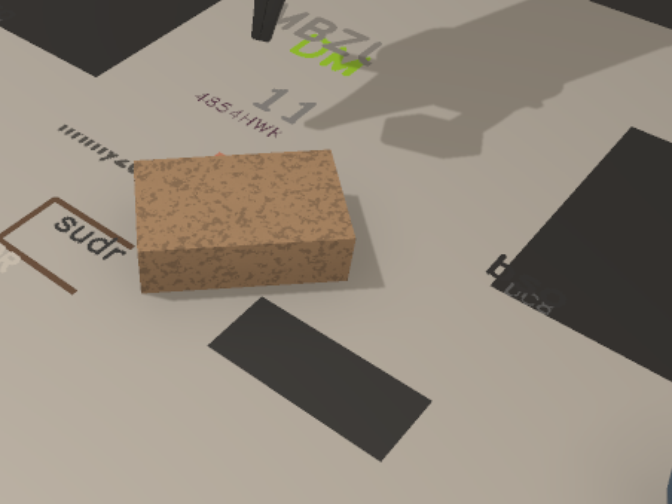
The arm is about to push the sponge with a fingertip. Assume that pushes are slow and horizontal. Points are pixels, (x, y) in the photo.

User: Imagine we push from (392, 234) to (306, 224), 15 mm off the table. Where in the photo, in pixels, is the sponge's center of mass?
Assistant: (238, 219)

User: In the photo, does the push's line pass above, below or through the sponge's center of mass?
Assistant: Through it

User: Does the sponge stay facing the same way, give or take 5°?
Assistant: Yes.
